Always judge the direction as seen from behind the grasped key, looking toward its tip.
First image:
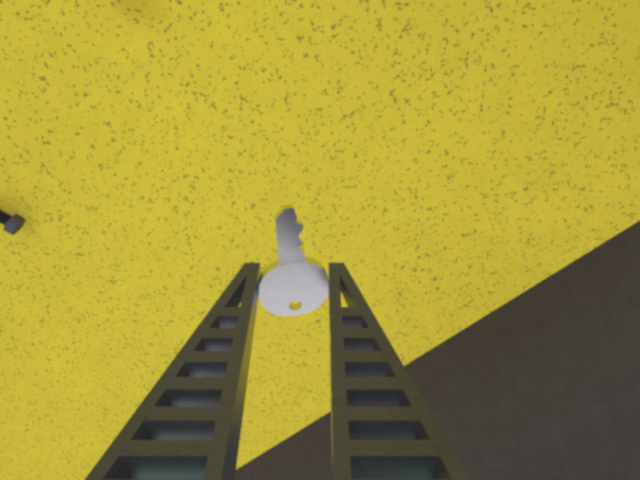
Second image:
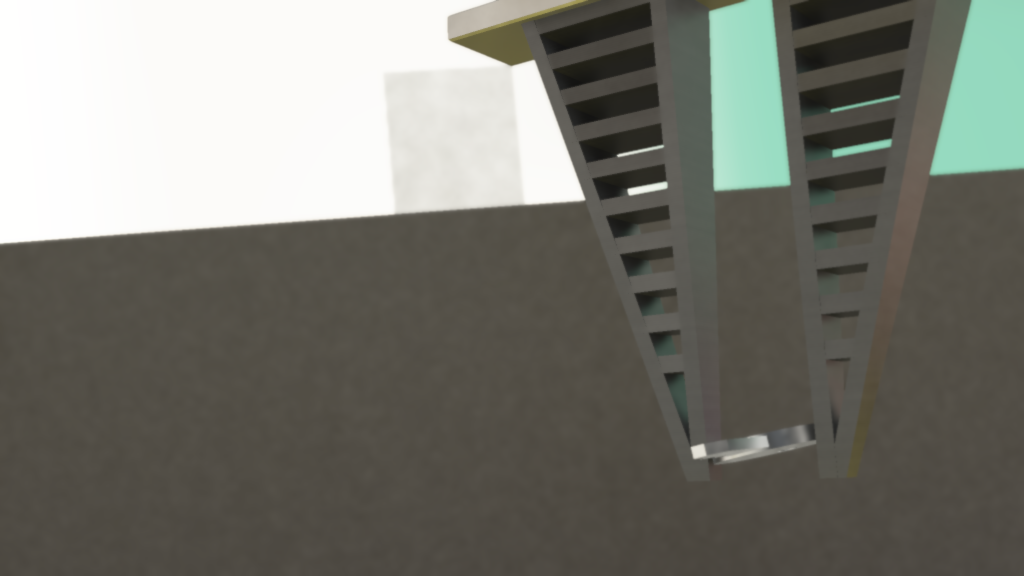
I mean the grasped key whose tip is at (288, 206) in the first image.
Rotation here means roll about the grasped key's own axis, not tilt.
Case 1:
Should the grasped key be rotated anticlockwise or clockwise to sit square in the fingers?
anticlockwise
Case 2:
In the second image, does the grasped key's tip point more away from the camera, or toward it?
toward
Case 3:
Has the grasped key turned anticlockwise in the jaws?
no
